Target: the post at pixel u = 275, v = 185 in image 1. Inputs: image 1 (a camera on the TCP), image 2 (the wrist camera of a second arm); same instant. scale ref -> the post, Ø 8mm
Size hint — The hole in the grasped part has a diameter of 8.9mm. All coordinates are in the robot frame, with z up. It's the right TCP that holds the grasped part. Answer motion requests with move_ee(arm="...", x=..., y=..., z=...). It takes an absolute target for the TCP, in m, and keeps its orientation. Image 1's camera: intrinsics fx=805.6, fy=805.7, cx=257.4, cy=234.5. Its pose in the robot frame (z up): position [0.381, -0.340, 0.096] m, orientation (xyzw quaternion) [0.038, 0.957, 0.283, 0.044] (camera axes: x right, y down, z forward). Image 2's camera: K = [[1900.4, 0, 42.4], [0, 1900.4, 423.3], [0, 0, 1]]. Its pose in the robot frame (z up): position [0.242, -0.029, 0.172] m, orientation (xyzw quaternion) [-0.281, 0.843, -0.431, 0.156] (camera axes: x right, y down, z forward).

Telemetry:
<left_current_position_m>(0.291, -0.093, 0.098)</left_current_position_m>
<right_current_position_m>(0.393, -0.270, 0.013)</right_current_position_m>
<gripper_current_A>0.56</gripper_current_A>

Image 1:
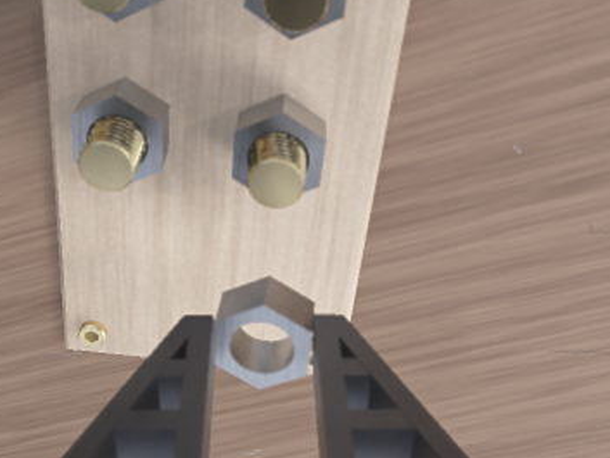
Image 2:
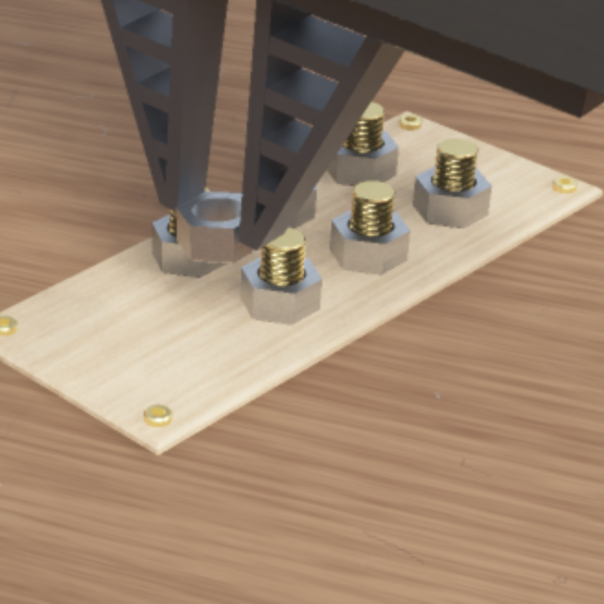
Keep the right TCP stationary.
move_ee(arm="right", x=0.393, y=-0.270, z=0.013)
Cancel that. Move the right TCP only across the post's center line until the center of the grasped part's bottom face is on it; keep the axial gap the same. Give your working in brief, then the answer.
Now at (0.393, -0.270, 0.013)
Move by (-0.002, -0.018, 0.000)
x: 0.393 - 0.002 = 0.391
y: -0.270 - 0.018 = -0.288
z: 0.013 + 0.000 = 0.013
So: move_ee(arm="right", x=0.391, y=-0.288, z=0.013)
